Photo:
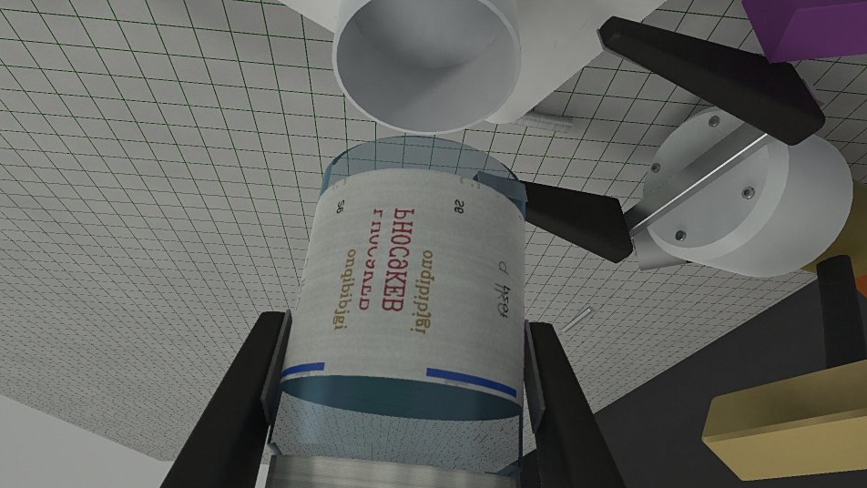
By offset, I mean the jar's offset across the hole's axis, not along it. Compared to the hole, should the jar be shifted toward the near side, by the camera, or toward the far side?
Toward the near side, 3.9 mm.

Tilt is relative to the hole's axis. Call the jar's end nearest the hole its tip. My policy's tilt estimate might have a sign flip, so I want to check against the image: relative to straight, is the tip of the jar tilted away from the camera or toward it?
The tip is tilted toward the camera.

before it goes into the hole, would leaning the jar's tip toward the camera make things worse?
yes

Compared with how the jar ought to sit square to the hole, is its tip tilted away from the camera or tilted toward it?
Toward it

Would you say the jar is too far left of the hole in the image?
No

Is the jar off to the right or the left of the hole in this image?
The right

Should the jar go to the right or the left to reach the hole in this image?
The left

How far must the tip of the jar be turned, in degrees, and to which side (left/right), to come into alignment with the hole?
4 degrees, left
